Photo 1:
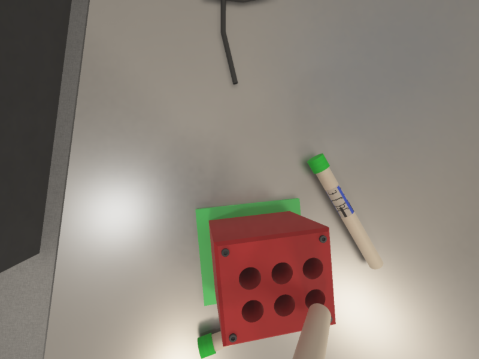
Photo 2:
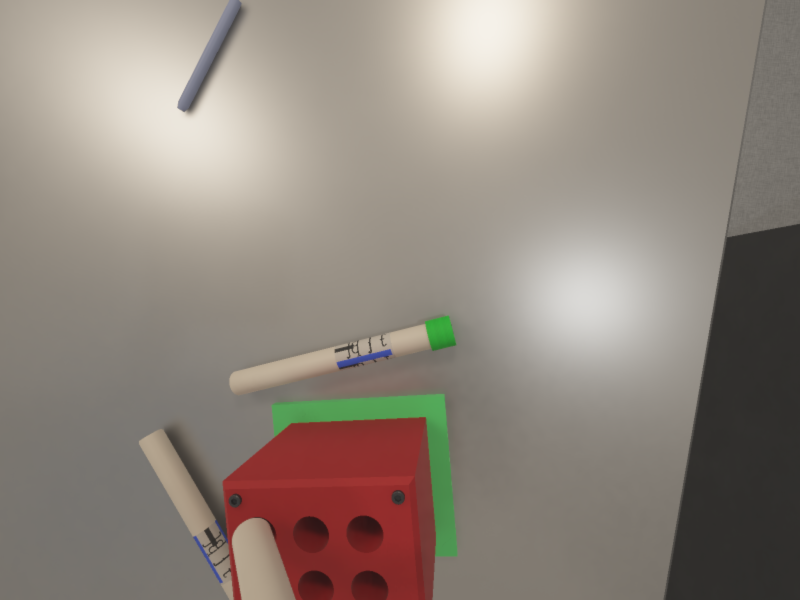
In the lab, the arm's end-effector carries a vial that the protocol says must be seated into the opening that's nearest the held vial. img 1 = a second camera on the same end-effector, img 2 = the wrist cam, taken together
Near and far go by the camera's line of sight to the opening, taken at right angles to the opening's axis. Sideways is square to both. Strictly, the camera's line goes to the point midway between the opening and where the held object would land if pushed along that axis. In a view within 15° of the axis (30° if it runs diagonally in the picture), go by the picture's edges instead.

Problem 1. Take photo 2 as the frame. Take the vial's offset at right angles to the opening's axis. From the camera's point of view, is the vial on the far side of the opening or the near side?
The near side
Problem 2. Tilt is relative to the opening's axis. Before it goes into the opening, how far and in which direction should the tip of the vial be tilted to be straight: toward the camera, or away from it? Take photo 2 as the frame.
23.2° toward the camera
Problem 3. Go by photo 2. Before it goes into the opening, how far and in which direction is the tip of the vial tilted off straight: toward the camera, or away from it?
23.2° away from the camera
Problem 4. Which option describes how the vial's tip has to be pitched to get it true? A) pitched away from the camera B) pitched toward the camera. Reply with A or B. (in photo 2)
B
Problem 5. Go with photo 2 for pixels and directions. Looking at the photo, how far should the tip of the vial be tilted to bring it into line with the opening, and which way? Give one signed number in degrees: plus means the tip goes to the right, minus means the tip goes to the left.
26.2°
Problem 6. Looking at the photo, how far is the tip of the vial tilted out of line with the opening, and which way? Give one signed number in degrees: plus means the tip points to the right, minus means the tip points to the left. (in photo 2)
-26.2°
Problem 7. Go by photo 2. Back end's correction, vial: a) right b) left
b
